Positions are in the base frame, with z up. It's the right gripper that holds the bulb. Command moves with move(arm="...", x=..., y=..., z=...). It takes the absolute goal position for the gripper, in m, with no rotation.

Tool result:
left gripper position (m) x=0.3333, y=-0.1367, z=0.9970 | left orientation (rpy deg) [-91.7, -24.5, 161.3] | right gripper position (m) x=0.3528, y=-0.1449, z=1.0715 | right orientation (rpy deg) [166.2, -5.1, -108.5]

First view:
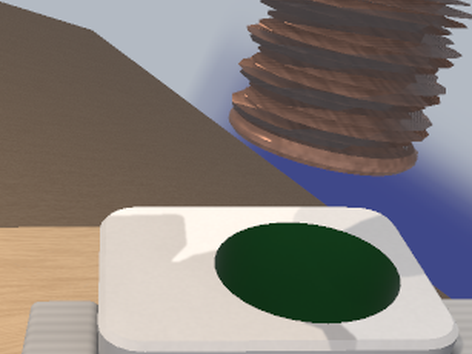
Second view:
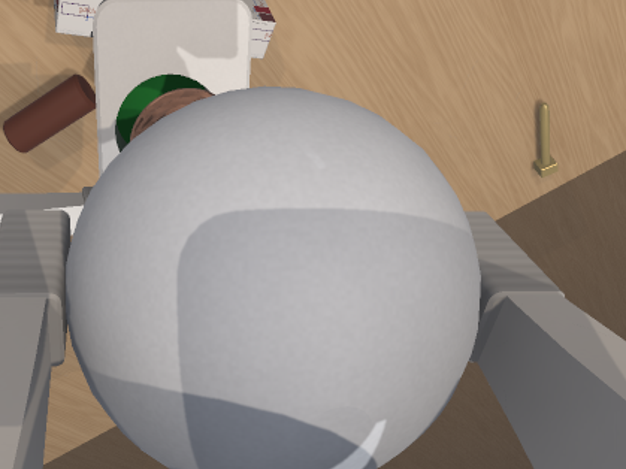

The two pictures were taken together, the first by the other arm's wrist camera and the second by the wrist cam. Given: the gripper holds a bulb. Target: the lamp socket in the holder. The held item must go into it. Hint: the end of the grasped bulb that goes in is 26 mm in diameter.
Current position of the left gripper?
x=0.3333, y=-0.1367, z=0.9970
